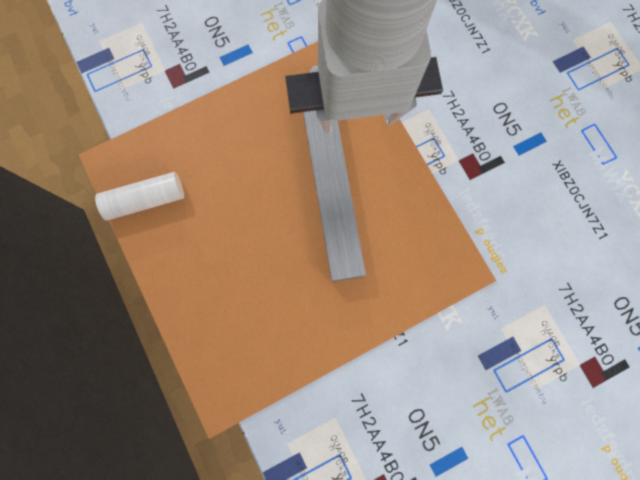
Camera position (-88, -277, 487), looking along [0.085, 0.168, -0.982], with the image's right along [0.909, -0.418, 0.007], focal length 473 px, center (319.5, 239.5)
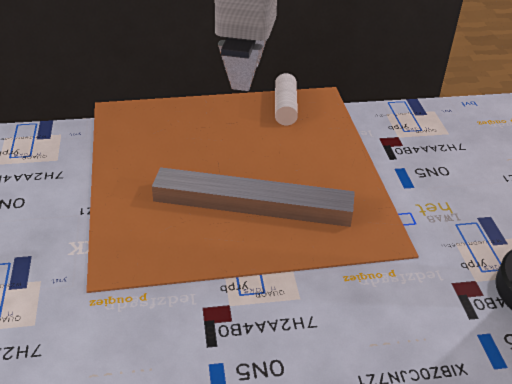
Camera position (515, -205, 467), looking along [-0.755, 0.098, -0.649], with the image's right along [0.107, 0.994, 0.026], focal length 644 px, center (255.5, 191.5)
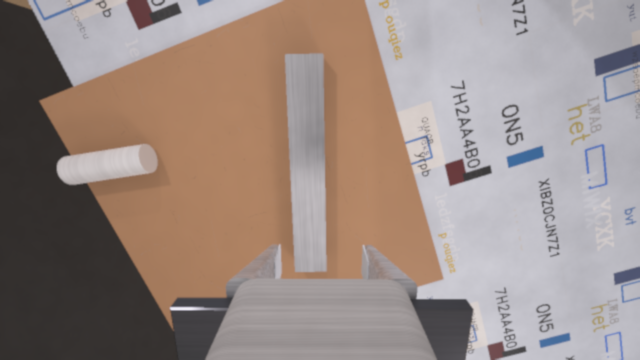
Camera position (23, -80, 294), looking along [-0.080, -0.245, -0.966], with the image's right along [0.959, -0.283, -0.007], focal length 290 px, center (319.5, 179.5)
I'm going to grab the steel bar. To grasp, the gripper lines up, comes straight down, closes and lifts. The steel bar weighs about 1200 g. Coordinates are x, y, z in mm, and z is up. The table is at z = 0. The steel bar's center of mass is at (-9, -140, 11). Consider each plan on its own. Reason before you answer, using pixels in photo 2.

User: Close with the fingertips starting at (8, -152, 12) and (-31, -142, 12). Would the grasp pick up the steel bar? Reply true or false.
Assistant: Open fingertips: (243, 206) and (248, 182)
Their height above the table: 12 mm
Way in: clear.
The fingers overlap it by 9 mm from their tips.
Width at the pads: 33 mm
Once gripped, the pads press on it head-on.
Weight: about 1200 g
Center of mass: (253, 196), 8 mm horizontally from the middle of where it's gripped
The pads can hold that.
Answer: true

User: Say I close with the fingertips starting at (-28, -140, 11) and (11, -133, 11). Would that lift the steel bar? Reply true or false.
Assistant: Open fingertips: (251, 184) and (261, 207)
Their height above the table: 11 mm
Way in: a finger hits the steel bar at (264, 201).
Answer: false
